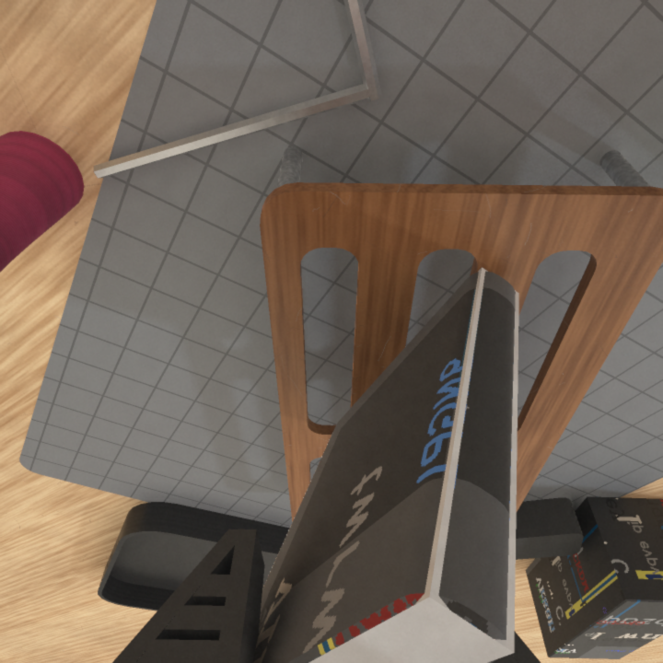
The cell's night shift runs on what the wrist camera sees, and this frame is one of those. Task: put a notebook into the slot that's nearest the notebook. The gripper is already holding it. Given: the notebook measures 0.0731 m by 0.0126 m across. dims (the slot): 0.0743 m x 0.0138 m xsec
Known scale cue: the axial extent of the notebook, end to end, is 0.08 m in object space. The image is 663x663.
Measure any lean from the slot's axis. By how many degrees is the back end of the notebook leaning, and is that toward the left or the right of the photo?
14°, toward the left.

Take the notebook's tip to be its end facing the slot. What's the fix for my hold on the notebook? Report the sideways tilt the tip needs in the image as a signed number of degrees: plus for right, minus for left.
-14°

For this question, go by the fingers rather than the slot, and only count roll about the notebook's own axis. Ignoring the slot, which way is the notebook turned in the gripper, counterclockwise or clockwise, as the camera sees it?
It's turned clockwise in the gripper.

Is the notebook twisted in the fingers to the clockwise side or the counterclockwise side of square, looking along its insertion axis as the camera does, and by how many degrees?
the clockwise side, 29 degrees

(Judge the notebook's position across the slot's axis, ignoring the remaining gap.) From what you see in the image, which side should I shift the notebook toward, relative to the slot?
The right

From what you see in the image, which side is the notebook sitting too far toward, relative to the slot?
The left

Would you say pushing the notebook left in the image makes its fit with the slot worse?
Yes

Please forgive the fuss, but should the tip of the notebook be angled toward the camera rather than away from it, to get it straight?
Yes

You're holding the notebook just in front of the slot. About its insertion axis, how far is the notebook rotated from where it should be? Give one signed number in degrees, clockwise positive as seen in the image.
+28°

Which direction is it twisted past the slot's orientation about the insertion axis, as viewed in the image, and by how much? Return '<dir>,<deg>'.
clockwise,28
